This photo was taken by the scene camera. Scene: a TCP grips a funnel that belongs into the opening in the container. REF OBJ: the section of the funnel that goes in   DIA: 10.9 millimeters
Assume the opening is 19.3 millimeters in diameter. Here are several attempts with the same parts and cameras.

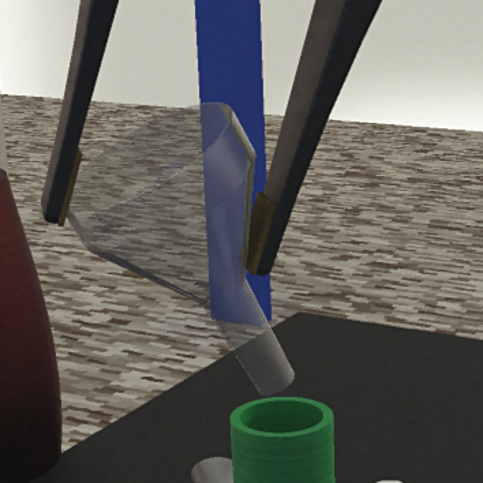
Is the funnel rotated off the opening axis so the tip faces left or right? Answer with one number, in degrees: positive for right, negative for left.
24.7
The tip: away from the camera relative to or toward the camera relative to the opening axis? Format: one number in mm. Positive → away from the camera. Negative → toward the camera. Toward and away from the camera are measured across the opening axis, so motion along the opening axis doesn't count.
-7.9
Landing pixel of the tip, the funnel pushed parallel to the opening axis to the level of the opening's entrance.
[278, 429]
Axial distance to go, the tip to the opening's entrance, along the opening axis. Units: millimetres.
11.4 mm

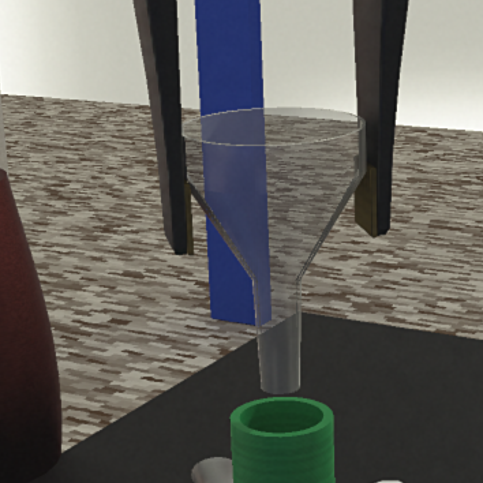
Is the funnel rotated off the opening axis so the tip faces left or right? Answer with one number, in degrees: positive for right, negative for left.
0.0
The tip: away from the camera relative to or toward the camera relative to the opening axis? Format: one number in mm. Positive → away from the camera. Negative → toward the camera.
0.0
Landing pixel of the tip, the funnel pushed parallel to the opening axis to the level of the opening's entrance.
[281, 416]
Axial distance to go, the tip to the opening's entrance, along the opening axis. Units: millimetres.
7.2 mm

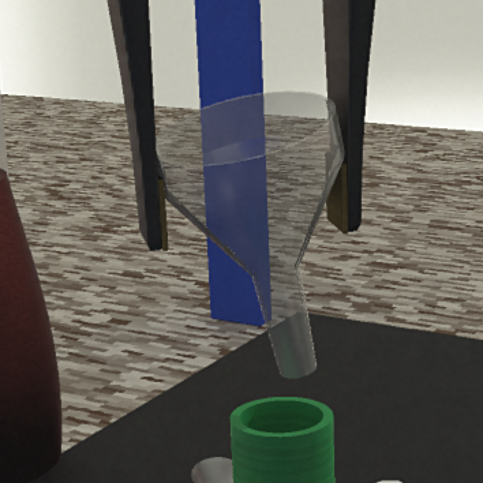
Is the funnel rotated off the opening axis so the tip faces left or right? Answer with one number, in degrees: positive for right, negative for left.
9.8
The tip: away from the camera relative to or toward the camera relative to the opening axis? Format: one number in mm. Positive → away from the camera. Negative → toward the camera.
6.5
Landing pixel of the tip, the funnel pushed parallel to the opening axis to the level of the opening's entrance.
[299, 404]
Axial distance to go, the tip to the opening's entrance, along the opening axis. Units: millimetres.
9.0 mm
